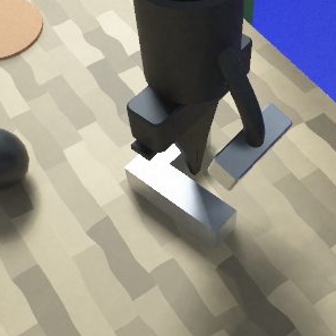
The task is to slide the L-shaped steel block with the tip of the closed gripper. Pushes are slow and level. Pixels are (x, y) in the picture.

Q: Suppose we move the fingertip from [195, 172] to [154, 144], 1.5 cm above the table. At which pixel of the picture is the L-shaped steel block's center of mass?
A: [179, 178]

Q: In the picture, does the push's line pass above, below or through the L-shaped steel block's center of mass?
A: Above it

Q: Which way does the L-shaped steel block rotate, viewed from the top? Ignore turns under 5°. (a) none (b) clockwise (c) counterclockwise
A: c
